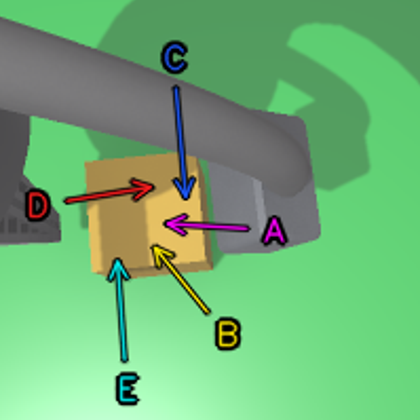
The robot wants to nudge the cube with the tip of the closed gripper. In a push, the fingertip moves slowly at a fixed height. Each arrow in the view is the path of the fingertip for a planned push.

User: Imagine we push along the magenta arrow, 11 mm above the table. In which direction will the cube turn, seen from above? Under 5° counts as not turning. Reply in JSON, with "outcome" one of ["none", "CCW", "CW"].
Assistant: {"outcome": "none"}
